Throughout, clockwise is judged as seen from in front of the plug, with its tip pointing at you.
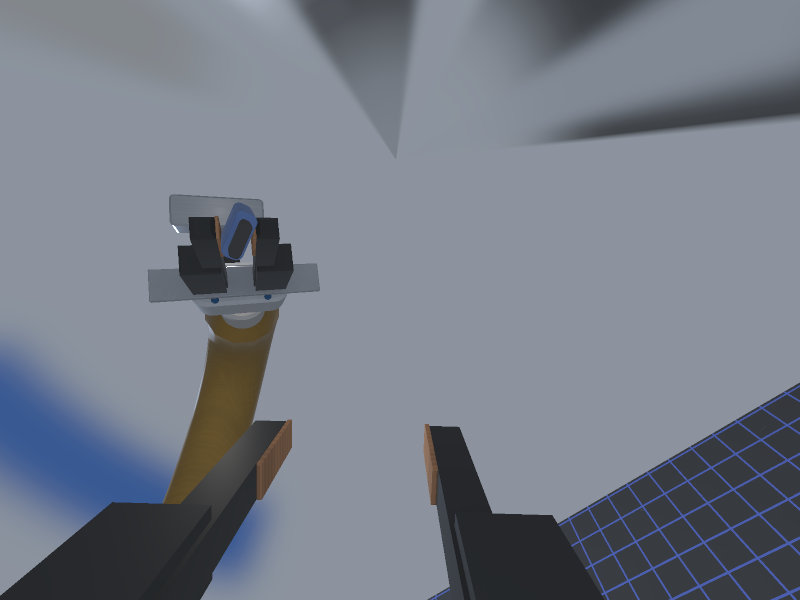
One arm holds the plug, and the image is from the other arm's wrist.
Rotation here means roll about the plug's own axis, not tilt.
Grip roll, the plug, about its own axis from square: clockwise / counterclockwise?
clockwise

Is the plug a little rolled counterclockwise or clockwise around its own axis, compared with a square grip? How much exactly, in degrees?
25° clockwise

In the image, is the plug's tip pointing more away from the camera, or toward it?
toward
